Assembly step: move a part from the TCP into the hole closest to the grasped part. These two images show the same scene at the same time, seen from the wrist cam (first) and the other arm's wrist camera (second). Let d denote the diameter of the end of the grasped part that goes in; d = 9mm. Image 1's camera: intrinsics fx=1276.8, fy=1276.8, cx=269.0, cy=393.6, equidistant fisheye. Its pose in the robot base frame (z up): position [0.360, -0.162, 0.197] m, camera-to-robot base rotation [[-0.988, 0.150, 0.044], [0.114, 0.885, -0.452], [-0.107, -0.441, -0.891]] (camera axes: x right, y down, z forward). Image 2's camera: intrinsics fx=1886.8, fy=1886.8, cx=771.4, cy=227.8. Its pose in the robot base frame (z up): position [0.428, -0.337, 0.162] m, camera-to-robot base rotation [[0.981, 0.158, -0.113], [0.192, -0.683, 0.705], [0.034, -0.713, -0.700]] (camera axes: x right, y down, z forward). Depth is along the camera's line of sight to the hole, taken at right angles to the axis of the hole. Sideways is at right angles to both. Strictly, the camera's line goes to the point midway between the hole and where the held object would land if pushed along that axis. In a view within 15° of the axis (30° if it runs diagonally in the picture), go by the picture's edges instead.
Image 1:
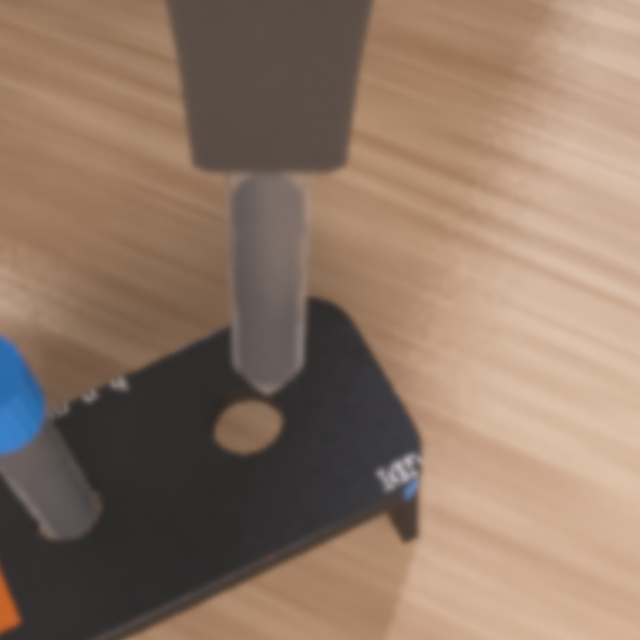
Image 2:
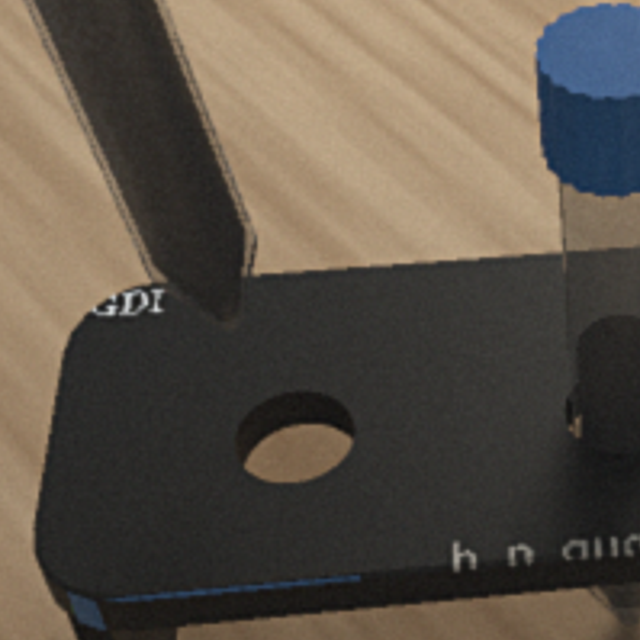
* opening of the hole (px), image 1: (245, 419)
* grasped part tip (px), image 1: (268, 386)
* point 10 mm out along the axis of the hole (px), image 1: (236, 388)
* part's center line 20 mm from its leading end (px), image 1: (267, 305)
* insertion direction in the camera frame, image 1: [0.11, 0.44, 0.89]
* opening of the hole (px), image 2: (294, 435)
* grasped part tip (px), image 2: (230, 319)
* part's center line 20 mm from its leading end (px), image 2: (155, 143)
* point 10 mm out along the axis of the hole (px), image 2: (277, 359)
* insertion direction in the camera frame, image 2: [-0.03, 0.71, 0.70]
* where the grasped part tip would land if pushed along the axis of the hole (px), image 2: (253, 414)
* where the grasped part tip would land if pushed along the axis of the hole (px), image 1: (277, 424)
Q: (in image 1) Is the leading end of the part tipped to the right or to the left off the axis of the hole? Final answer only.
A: left
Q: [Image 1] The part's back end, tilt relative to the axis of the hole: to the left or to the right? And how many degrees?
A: 6.5° right
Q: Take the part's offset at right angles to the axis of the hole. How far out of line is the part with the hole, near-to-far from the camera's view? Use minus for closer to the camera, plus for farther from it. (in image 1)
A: -2.0 mm
